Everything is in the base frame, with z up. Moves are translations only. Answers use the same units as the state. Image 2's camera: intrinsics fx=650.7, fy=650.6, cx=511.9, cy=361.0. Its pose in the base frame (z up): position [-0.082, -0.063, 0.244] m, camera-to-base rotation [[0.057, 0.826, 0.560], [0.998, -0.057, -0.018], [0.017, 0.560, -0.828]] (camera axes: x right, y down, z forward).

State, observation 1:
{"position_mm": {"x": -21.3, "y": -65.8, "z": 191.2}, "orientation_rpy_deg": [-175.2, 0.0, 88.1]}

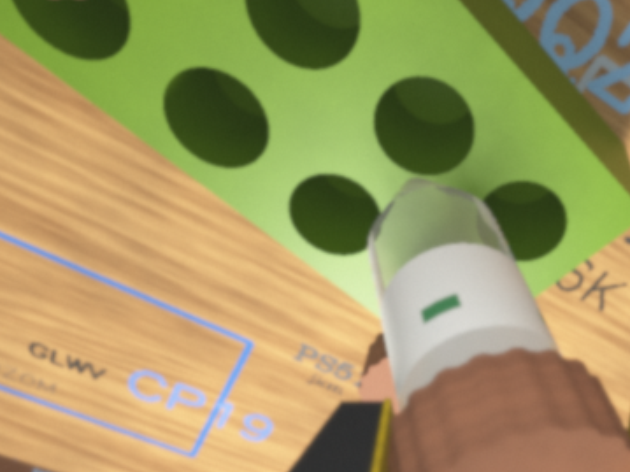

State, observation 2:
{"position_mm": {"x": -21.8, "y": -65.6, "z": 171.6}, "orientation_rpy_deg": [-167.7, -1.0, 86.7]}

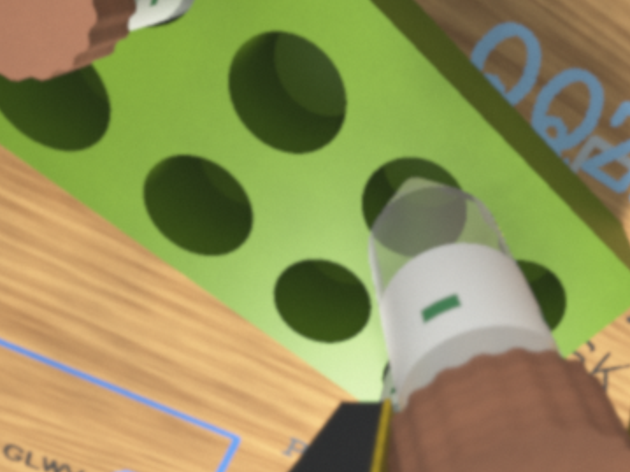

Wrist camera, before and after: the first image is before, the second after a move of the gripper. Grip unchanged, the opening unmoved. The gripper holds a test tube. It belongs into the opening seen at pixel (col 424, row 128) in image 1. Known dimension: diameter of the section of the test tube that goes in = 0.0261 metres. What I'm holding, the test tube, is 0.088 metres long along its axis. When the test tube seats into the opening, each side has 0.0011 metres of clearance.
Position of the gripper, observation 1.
{"x": -21.3, "y": -65.8, "z": 191.2}

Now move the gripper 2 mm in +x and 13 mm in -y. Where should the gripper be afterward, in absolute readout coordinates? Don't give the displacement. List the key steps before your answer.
Now at {"x": -21.8, "y": -65.6, "z": 171.6}
Move by {"x": 2.0, "y": -13.0, "z": 0.0}
x: -21.8 + 2.0 = -19.8
y: -65.6 - 13.0 = -78.6
z: 171.6 + 0.0 = 171.6
=> {"x": -19.8, "y": -78.6, "z": 171.6}
